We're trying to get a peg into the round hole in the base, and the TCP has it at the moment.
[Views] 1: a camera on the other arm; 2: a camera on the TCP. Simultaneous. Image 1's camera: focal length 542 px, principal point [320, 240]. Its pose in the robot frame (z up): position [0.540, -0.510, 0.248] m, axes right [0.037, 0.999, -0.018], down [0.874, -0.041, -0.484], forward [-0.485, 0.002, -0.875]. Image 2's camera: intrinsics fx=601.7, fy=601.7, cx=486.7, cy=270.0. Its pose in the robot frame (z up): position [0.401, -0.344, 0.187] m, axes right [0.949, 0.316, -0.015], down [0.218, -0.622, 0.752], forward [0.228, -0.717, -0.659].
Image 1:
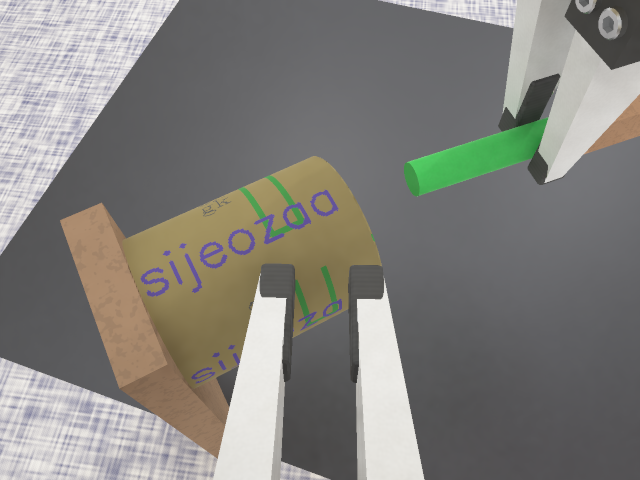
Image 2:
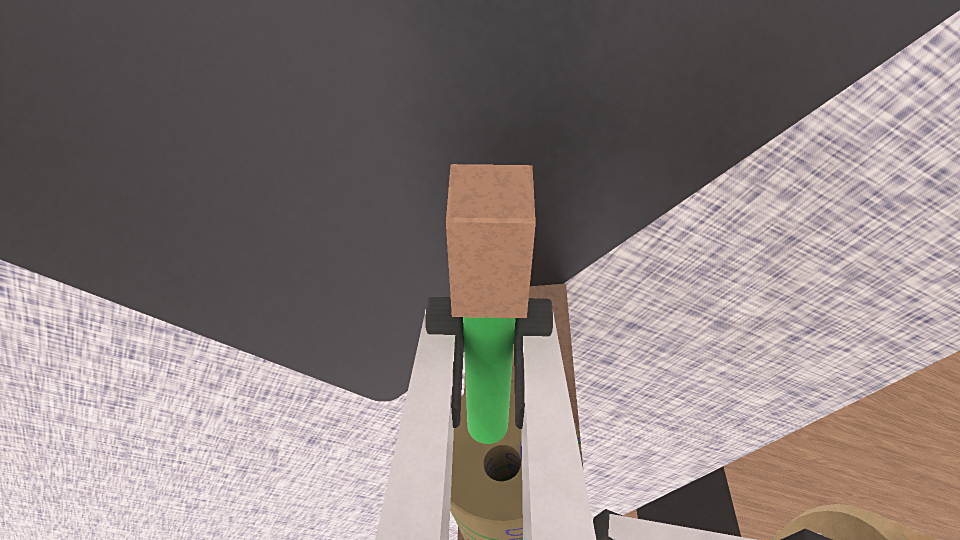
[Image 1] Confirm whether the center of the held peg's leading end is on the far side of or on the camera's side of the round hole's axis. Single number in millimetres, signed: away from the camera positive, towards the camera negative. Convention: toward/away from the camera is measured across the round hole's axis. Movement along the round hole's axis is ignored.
0.5
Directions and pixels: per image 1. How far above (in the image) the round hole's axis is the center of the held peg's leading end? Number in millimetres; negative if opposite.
0.9
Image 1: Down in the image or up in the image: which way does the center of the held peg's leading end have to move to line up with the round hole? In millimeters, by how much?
0.9 mm down
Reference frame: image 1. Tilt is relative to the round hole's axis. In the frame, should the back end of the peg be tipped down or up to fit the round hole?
up
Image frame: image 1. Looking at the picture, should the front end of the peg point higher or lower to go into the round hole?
lower
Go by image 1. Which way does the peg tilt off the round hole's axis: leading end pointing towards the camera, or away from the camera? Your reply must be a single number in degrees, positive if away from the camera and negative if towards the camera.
4.2
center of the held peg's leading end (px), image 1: [411, 179]
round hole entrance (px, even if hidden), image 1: [343, 214]
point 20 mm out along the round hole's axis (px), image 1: [402, 187]
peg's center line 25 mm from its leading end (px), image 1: [486, 155]
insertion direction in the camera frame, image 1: [-0.88, 0.42, -0.22]
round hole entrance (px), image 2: [502, 462]
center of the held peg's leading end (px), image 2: [487, 424]
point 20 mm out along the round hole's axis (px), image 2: [493, 431]
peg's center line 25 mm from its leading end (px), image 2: [488, 374]
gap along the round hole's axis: 23.9 mm
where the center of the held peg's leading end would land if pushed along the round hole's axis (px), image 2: [498, 462]
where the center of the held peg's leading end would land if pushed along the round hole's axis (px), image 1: [341, 212]
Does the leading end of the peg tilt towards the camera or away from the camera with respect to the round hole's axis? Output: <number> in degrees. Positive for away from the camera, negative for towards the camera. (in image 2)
2.5
